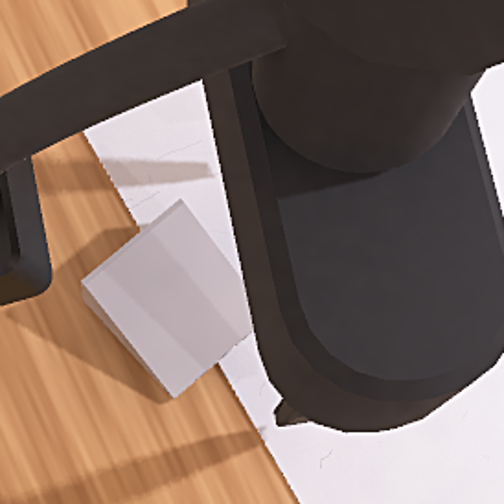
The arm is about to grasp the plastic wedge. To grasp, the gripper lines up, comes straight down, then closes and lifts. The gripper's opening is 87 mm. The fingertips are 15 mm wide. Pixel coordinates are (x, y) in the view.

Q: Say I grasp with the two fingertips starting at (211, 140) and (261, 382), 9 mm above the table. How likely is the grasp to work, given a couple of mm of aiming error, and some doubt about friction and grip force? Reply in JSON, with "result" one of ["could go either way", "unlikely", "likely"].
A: {"result": "unlikely"}
